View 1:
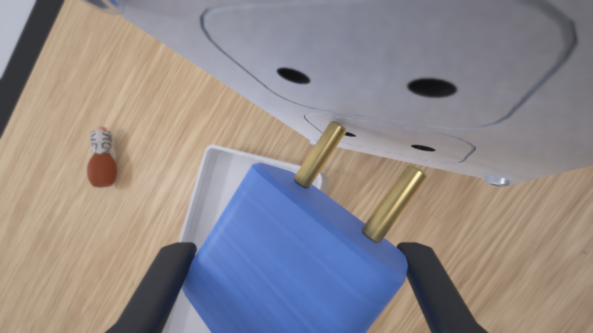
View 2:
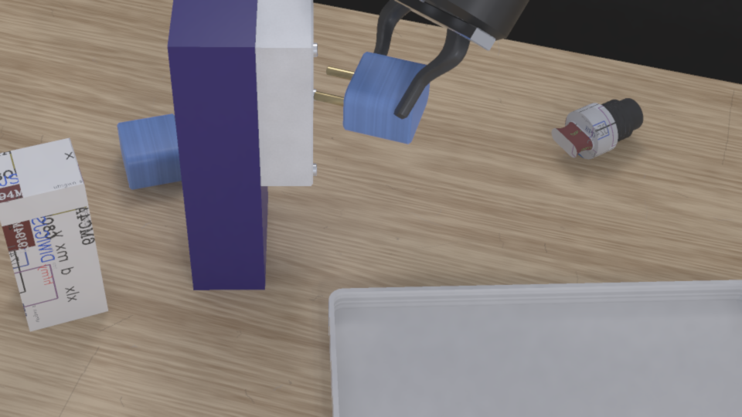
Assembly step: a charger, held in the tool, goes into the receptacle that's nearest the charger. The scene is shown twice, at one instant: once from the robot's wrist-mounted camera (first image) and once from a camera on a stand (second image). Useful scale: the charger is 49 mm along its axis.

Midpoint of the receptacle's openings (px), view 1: [381, 140]
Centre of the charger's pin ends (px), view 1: [375, 145]
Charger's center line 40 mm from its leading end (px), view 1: [275, 292]
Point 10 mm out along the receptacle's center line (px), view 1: [371, 178]
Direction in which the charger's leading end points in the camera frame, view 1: [0.54, -0.84, -0.12]
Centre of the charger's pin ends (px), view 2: [320, 82]
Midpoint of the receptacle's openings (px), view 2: [313, 101]
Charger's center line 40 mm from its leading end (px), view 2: [402, 100]
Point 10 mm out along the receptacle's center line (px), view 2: [333, 101]
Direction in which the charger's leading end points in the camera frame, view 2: [-0.96, -0.23, 0.17]
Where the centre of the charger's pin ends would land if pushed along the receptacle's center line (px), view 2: [313, 82]
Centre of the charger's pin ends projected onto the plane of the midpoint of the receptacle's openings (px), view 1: [380, 128]
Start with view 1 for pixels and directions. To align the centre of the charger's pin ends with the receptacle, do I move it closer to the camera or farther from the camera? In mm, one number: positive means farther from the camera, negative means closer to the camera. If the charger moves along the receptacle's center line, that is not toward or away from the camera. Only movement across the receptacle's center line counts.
11
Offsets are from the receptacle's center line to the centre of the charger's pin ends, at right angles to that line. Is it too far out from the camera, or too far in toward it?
Too far in toward the camera, 11 mm.
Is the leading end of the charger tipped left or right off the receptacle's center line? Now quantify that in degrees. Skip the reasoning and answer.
Right, 18°
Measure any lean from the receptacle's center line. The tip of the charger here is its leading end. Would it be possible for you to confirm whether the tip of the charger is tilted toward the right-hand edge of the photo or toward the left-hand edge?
It is tilted toward the right-hand edge.
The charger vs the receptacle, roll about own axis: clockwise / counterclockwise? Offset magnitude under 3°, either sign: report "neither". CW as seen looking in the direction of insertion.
neither
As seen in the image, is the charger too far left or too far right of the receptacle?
Too far left
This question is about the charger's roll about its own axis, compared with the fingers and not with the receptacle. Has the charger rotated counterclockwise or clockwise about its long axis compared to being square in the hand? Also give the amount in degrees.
Counterclockwise, 31°
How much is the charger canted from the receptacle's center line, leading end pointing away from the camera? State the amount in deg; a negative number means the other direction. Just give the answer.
-4
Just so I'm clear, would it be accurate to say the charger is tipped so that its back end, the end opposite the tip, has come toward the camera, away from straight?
No
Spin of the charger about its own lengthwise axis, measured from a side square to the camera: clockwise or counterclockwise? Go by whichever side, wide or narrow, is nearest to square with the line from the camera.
Counterclockwise
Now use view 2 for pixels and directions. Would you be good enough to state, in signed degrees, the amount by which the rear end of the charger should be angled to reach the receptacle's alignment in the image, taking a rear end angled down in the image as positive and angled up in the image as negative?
-12°
